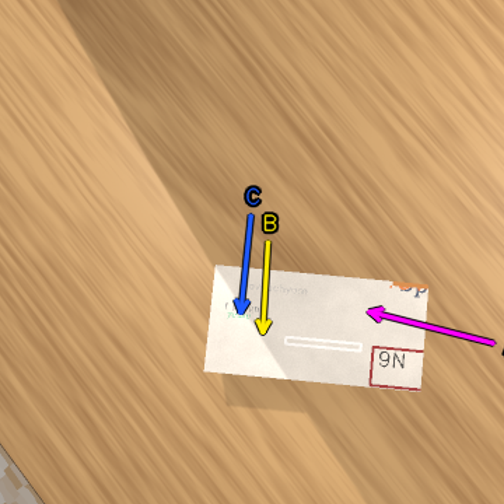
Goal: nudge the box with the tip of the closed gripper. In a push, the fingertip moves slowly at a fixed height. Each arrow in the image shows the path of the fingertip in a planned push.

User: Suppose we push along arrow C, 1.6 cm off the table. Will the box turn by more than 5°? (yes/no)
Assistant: yes

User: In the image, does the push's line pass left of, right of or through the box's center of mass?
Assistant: Left of it

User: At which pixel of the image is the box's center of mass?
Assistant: (316, 325)

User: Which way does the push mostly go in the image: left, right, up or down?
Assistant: down

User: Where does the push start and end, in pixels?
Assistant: From (250, 215) to (240, 312)
